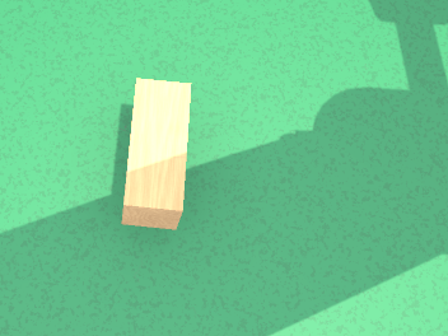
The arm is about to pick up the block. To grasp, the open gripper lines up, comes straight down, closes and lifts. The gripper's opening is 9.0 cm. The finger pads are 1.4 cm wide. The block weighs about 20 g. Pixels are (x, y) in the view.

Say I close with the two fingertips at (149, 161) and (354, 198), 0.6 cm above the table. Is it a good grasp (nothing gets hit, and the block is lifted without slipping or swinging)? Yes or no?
No
